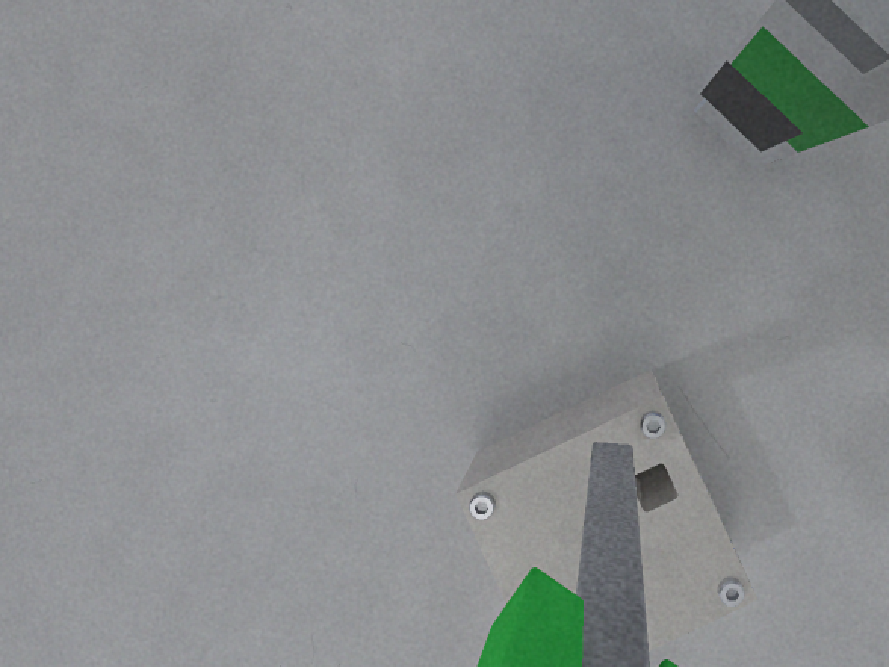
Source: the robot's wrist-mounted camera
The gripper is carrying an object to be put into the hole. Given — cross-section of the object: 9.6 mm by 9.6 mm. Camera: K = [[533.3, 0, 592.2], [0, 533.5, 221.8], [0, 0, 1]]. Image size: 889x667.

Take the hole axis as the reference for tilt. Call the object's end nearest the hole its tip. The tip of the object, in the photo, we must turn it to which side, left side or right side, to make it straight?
left

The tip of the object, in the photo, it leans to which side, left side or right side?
right

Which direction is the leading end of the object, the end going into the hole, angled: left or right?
right

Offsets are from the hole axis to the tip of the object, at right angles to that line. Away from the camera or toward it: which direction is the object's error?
Toward the camera.

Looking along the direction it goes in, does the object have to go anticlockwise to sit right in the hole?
Yes

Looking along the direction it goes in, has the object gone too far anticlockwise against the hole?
No

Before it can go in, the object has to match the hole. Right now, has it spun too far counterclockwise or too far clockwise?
clockwise

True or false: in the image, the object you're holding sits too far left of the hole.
True

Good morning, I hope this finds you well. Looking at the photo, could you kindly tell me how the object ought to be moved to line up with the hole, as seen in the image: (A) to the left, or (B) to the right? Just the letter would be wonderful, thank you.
B
